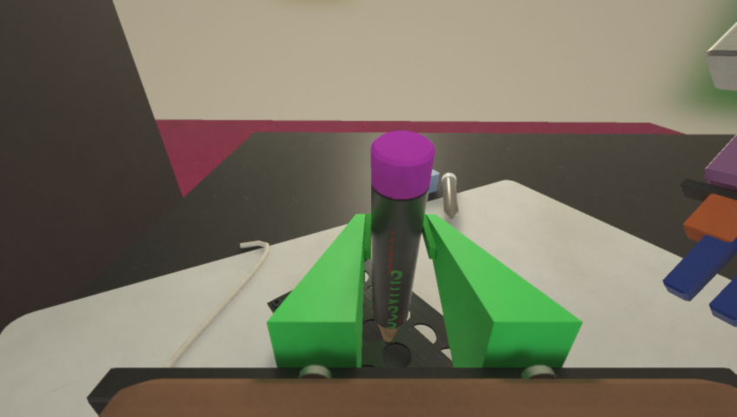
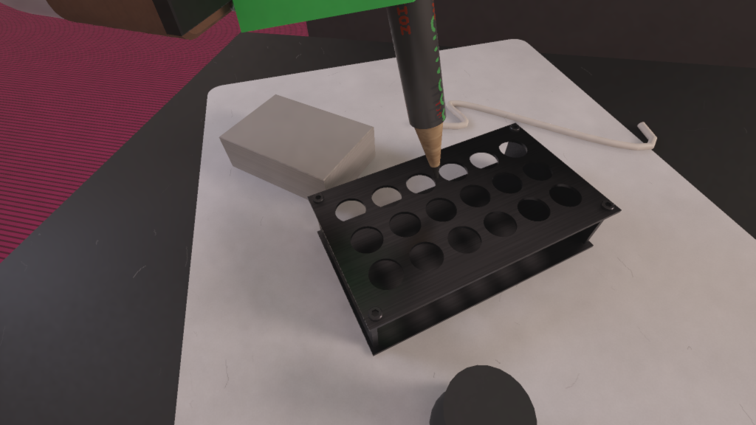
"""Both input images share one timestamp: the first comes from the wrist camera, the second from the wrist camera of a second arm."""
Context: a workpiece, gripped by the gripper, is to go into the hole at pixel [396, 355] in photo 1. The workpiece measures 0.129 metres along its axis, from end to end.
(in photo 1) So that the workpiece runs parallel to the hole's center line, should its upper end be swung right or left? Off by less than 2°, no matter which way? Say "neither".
neither
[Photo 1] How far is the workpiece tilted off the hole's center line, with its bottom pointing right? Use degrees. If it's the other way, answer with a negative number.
-1
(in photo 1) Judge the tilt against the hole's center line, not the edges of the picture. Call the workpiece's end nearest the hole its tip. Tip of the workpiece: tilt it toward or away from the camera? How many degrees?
Toward, 12°
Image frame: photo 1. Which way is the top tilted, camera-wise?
Toward the camera.
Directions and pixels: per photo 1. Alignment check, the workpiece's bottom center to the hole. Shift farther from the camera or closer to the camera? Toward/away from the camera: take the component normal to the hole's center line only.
Farther
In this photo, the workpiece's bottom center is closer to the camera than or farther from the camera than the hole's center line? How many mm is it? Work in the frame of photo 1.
6 mm closer
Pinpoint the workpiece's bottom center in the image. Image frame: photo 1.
(387, 344)
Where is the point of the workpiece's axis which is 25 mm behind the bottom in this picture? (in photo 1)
(389, 323)
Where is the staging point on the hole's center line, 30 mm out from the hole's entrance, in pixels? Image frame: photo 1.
(399, 323)
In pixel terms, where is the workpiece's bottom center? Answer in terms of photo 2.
(436, 177)
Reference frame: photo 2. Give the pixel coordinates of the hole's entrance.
(441, 209)
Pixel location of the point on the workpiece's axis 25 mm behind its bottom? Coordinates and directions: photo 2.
(431, 140)
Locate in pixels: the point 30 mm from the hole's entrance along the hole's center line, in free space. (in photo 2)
(447, 171)
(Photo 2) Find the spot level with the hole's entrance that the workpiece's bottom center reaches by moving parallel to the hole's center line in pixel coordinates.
(433, 199)
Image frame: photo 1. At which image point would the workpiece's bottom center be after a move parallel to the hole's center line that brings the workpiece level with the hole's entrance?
(386, 363)
